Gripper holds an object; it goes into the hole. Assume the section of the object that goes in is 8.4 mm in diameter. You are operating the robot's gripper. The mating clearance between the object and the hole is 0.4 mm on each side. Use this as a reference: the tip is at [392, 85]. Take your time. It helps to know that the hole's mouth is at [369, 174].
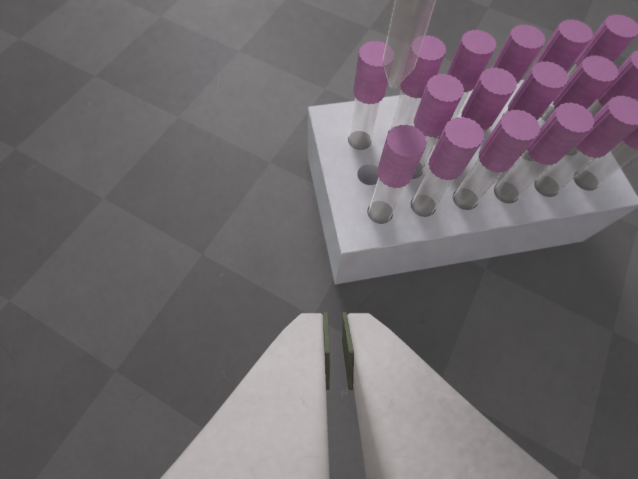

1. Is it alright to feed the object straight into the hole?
Yes. It's lined up and straight, so push it straight in.
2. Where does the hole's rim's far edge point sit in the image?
[372, 164]
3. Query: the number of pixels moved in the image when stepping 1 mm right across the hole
2.7
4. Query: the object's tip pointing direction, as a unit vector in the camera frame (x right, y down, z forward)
[-0.03, 0.41, 0.91]
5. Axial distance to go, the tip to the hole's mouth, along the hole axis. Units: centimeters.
4.28 cm
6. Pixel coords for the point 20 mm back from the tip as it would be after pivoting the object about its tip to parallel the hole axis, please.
[411, 15]
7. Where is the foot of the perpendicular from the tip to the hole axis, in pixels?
[393, 85]
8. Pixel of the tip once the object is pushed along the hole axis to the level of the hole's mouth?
[369, 175]
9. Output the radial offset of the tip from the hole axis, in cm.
0.02 cm
